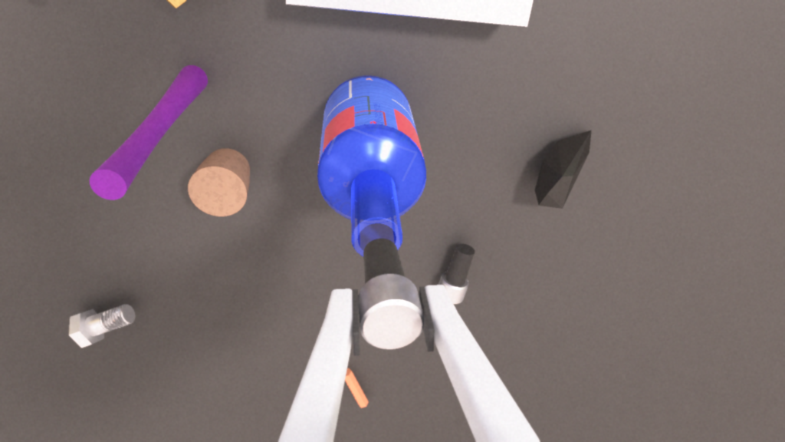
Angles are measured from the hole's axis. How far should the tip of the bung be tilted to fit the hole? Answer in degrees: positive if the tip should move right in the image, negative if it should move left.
+3°
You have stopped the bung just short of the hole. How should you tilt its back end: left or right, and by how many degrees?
Left, 3°
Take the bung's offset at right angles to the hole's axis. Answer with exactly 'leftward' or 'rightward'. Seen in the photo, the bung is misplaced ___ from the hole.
rightward
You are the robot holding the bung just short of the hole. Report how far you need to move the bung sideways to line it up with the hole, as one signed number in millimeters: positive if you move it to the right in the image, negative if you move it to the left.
-1.0 mm
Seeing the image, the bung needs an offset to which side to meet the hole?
The left
